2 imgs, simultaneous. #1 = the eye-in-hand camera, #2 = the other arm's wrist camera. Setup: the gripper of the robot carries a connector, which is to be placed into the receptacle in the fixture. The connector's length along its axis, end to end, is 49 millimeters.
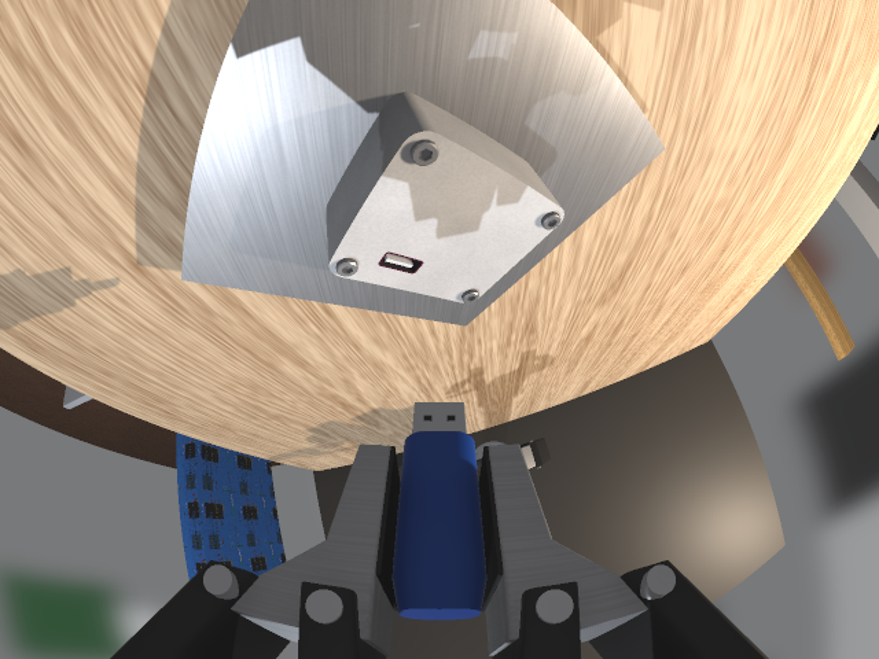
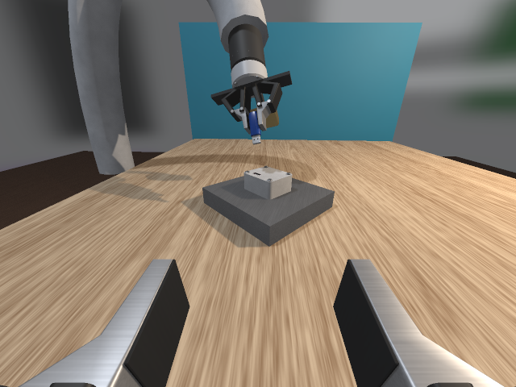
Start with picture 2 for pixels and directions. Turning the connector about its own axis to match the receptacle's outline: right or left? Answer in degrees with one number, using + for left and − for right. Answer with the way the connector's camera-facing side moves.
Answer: 32
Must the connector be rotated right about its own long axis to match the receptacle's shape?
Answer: no
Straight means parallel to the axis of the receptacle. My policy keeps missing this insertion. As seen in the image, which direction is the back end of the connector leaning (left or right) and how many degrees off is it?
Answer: Left, 6 degrees
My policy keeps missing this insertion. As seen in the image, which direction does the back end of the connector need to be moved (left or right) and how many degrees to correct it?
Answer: Right, 6 degrees
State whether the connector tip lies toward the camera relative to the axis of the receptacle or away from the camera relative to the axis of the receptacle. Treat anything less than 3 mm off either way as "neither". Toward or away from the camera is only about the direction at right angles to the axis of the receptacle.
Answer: neither
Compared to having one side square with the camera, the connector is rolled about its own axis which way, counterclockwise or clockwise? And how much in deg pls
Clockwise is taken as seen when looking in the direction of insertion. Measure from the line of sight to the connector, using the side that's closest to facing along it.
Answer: Hard to tell from this view: probably between 56° clockwise and 1° counterclockwise. I'd look again from closer, or from another side.
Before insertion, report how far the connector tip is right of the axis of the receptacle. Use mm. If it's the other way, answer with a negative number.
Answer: 0.1
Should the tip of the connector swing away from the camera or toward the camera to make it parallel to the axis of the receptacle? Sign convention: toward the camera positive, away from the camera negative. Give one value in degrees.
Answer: -33
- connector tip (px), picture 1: (439, 408)
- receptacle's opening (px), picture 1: (401, 263)
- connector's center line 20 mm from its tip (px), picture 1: (439, 474)
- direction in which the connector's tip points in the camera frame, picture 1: [0.00, -0.50, 0.86]
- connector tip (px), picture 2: (256, 143)
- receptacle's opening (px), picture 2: (256, 173)
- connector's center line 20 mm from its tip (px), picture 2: (255, 130)
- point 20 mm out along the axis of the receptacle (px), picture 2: (256, 161)
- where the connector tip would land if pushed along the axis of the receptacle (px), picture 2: (256, 174)
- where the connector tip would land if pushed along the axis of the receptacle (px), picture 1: (401, 263)
